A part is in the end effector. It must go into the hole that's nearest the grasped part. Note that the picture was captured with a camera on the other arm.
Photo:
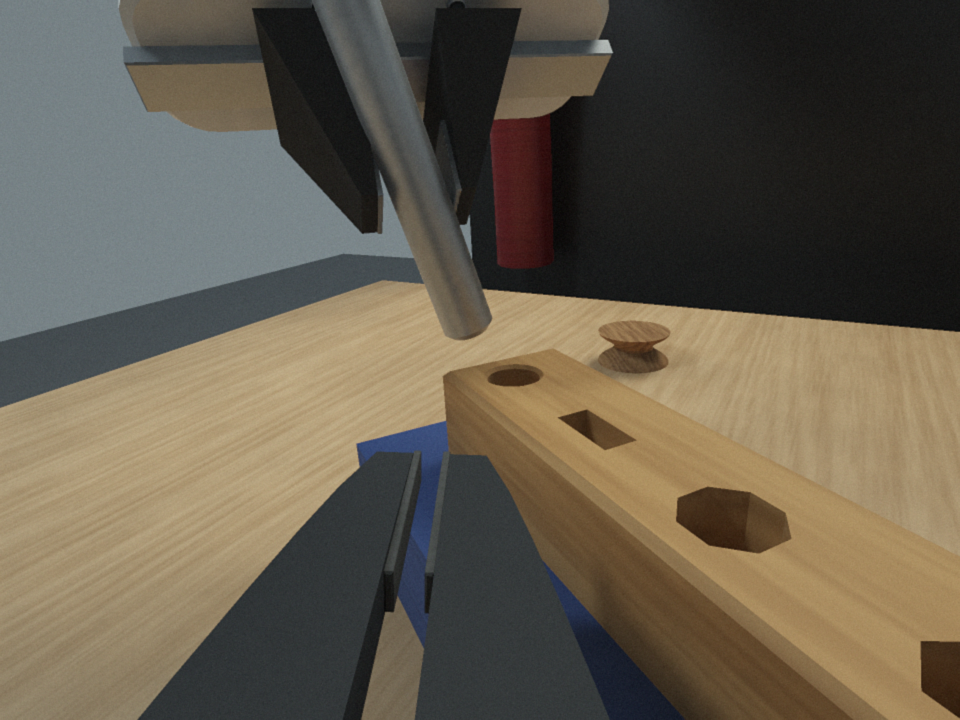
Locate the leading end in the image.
(470, 331)
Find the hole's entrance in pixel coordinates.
(513, 374)
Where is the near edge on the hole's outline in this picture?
(514, 385)
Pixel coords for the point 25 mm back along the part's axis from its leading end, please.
(439, 248)
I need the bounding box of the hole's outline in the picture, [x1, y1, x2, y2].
[487, 365, 539, 385]
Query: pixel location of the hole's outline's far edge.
(512, 365)
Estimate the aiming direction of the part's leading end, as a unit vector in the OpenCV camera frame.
[0.32, 0.86, 0.40]
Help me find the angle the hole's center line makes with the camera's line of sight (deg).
68
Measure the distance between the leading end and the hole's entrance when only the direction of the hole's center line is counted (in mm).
12.2
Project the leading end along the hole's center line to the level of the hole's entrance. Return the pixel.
(473, 372)
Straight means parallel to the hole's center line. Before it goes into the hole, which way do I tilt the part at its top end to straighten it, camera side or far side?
Far side
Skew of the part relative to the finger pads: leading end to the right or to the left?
Right
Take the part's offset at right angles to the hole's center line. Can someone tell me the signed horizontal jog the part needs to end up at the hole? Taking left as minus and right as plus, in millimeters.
+11.4 mm
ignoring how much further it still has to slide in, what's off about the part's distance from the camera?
it's too far
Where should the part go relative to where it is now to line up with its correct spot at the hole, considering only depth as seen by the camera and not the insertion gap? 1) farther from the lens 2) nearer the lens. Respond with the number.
2
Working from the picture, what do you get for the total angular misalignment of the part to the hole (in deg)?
17
